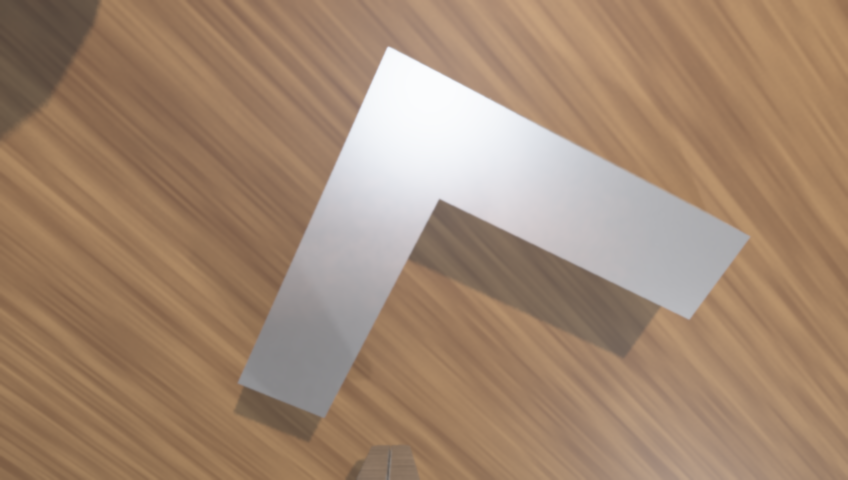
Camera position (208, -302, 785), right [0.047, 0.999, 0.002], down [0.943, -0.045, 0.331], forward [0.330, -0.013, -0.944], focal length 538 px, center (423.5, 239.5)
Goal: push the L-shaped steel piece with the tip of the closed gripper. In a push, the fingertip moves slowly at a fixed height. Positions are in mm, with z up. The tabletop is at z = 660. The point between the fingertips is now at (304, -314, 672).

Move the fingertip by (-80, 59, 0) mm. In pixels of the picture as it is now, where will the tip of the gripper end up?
(648, 127)

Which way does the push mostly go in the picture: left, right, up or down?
up

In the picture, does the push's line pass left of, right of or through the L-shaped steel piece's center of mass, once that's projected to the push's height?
Right of it

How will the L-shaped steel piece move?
It slides, and turns counterclockwise by about 35° (seen from above).
